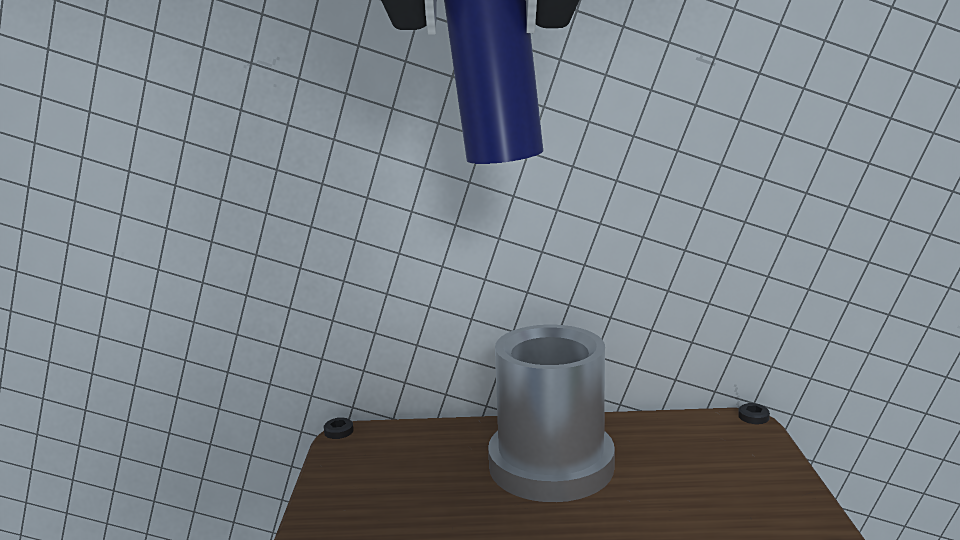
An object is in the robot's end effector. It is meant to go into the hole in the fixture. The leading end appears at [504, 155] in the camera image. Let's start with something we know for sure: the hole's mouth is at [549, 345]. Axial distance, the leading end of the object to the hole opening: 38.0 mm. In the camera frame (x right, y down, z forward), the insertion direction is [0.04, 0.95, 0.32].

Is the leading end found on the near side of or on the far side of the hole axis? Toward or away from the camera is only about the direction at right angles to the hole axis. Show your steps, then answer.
Leading end at [504, 155], hole at [549, 345]
Gap along the axis ≈ 38.0 mm
Pushed straight in, it lands at [511, 376]
Its miss has a component of 30.8 px to the near side
Scale that way ≈ 2.37 px/mm
Offset = 30.8 / 2.37 = 13.0 mm
=> near side
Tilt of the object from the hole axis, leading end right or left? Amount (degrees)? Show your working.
Leading end at [504, 155]
20 mm back along its center line: [488, 21]
If it were straight, that would be at [500, 20]
The difference has a component of 12.8 px left
At about 6.77 px/mm, that's 12.8 / 6.77 = 1.9 mm
Its tail end leans asin(1.9 / 20) = 5° that way, so its leading end points right
=> 5° right
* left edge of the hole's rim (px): [511, 345]
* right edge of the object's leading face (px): [543, 150]
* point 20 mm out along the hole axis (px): [548, 241]
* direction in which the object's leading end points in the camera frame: [0.13, 0.94, 0.31]
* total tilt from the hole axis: 5°
